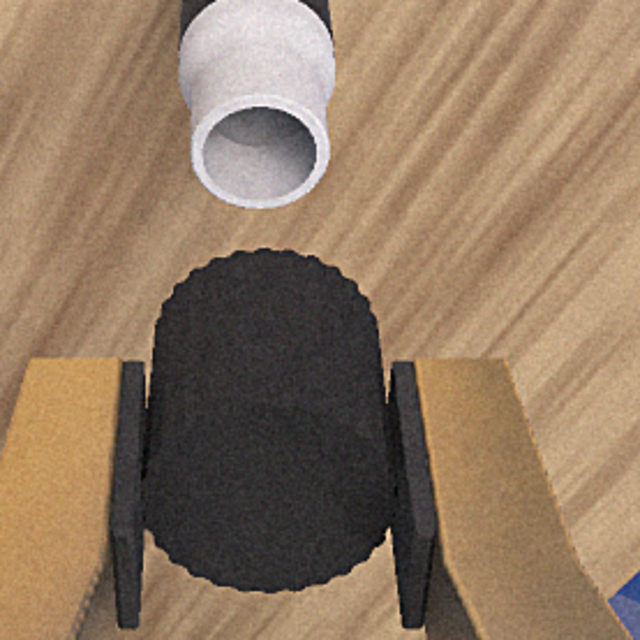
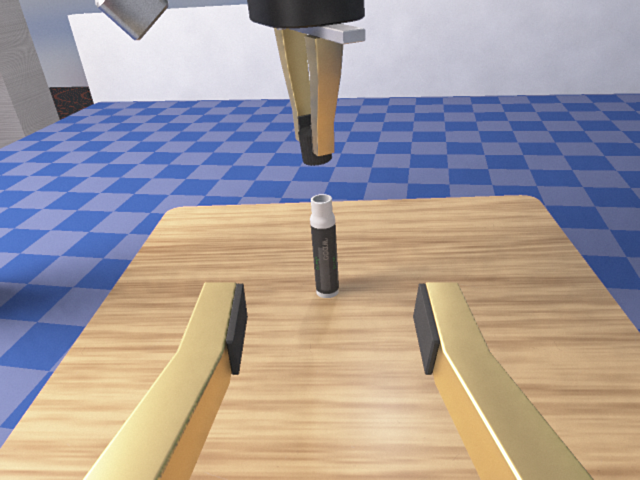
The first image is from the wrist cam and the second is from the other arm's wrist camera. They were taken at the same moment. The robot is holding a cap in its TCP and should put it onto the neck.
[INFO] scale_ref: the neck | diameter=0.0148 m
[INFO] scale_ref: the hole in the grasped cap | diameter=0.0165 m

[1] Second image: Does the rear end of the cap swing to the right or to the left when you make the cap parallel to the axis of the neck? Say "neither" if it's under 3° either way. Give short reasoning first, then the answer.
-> Leading end at x=317, y=159
10 mm back along its center line: x=315, y=145
If it were straight, that would be at x=316, y=144
The difference has a component of 1.1 px to the left
At about 1.51 px/mm, that's 1.1 / 1.51 = 0.7 mm
Its rear end leans asin(0.7 / 10) = 4° that way, so its leading end points to the right
Answer: Right
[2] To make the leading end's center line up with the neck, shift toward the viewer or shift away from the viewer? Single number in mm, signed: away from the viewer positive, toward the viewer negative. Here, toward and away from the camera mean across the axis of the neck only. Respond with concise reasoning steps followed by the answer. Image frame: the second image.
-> The second image: leading end at x=317, y=159, neck at x=321, y=198
The first image: leading end at x=266, y=340, neck at x=259, y=154
Let g be the gap along the axis, d the offset away from the second image's camera, and s the offset to the right in the second image
s ≈ -0.7 mm
In the second image it looks 26.5 mm out along the axis: 0.9 g + 0.44 d = 26.5
In the first image it looks 0.1 mm across the axis (right is positive): 0.91 d - 0.41 s = 0.1
Solving: g = 29.5 mm, d = -0.2 mm
Answer: 0.2
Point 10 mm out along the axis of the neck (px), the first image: x=261, y=212
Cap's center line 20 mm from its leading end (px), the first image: x=268, y=500
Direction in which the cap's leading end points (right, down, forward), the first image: [0.02, -0.55, 0.83]
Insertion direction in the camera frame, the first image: [0.00, -0.62, 0.78]
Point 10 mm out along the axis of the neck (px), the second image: x=320, y=185
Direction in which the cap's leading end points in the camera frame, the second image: [0.14, 0.83, 0.55]
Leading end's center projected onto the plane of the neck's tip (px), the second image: x=320, y=198
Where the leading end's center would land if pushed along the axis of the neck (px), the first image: x=260, y=149
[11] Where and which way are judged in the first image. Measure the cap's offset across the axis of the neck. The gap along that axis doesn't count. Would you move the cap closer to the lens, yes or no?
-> No
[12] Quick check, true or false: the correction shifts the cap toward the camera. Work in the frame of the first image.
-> False
